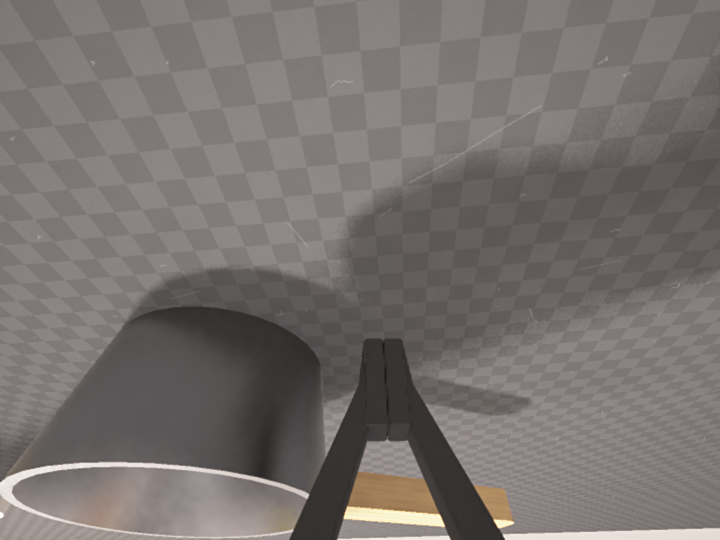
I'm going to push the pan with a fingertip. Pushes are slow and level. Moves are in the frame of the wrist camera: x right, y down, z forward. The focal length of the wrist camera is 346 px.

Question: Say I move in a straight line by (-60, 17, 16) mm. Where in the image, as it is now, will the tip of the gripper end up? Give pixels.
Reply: (237, 380)

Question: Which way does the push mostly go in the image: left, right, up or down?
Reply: left

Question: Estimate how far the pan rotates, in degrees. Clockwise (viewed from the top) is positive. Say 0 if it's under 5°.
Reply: -24
